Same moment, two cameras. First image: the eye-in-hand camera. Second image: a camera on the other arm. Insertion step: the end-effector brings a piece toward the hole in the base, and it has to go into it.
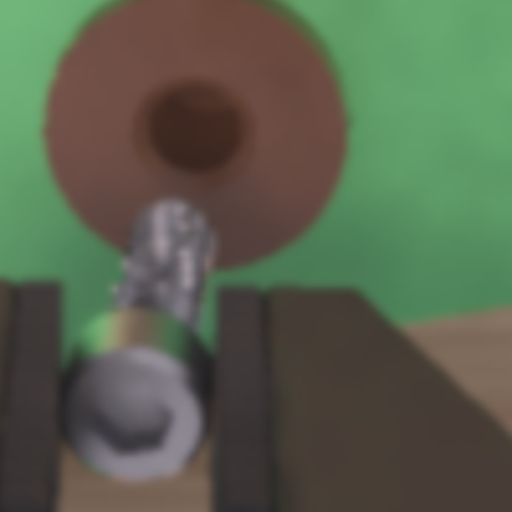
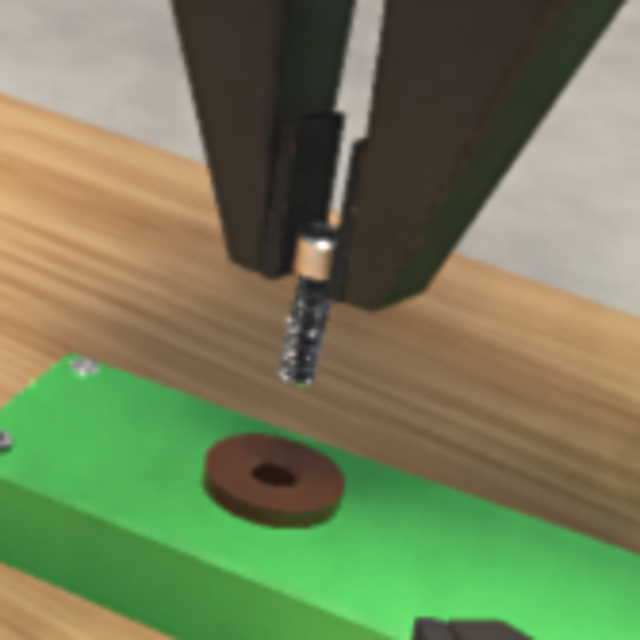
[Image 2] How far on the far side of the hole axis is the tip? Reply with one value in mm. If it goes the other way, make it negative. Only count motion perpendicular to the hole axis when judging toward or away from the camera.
0.0
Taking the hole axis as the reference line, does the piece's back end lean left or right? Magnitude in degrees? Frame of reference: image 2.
0°
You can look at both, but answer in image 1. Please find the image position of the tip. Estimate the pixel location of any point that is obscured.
(172, 238)
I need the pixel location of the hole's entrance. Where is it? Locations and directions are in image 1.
(194, 135)
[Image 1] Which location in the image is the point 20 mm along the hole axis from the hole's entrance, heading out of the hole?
(164, 274)
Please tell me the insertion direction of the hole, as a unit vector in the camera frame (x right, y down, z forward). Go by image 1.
[0.10, -0.32, 0.94]
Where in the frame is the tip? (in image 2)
(295, 376)
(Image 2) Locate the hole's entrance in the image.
(274, 470)
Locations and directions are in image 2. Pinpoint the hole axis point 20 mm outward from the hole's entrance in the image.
(302, 346)
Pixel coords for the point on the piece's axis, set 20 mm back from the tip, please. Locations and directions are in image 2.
(326, 242)
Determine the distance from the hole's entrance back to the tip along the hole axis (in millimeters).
15.2 mm
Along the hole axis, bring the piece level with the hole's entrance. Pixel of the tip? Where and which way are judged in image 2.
(274, 470)
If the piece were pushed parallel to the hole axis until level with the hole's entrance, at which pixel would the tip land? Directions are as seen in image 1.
(194, 135)
